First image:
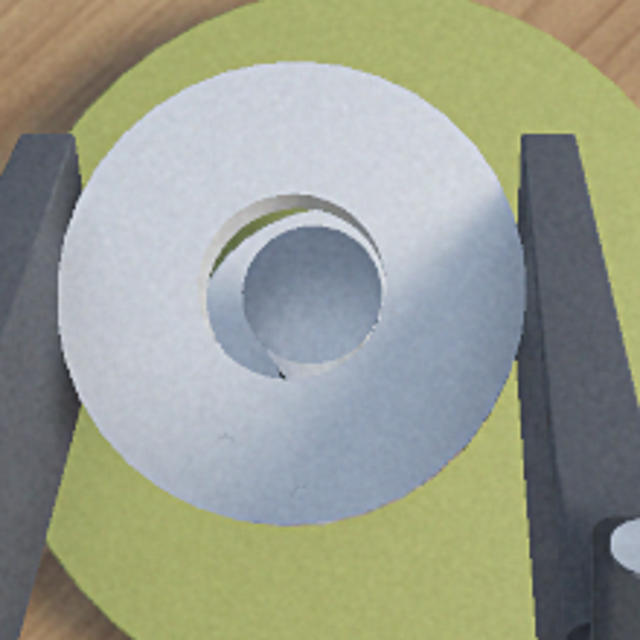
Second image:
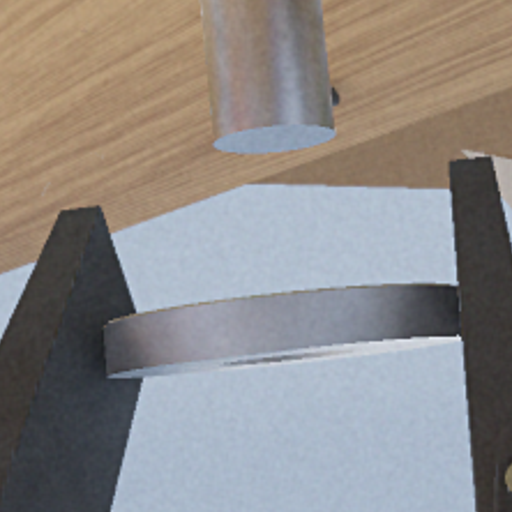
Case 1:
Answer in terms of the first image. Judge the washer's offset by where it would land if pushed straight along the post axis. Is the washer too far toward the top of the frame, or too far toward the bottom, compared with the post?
Too far toward the bottom

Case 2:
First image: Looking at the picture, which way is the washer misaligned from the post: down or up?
Down
